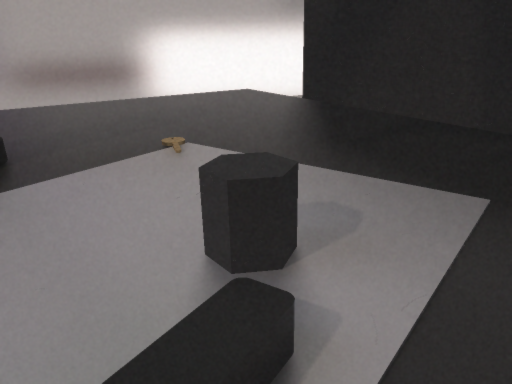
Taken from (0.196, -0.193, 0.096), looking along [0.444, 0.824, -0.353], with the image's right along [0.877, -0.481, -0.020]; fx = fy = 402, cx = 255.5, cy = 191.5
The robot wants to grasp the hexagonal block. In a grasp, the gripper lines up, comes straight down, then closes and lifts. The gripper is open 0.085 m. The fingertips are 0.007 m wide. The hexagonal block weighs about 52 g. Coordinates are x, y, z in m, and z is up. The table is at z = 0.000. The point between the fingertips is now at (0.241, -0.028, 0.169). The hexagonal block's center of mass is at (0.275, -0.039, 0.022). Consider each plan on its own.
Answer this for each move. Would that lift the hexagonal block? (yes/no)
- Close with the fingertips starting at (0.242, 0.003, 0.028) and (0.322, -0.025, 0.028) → no
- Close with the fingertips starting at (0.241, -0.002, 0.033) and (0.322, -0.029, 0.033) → no
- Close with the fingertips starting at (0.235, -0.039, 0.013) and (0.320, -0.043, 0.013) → yes
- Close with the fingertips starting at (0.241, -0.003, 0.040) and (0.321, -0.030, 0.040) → no
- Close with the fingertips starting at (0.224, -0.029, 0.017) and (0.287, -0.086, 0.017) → no
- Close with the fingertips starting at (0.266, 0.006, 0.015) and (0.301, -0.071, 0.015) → yes
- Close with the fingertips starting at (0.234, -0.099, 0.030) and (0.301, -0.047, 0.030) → no
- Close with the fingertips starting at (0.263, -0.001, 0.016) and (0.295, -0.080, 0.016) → yes
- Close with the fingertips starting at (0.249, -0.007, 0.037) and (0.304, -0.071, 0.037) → yes
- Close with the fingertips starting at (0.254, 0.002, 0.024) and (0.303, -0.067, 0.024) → yes
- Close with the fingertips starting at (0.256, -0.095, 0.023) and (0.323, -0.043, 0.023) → no
